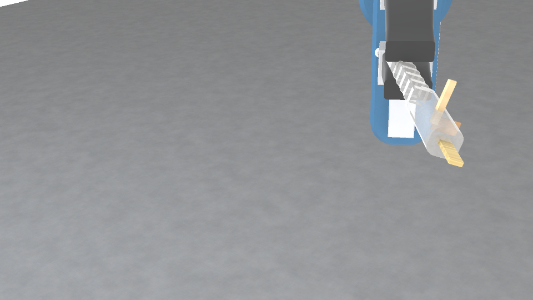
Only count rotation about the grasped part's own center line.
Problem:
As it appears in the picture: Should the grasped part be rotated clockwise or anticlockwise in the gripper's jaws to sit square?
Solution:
Anticlockwise
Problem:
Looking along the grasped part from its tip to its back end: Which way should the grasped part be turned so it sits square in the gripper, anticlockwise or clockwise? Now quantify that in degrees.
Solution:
Anticlockwise, 19.2°
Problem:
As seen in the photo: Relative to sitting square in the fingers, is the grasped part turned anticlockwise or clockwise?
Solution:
Clockwise
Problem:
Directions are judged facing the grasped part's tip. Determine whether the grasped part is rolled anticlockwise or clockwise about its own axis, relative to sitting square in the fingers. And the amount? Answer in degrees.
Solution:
Clockwise, 19.2°
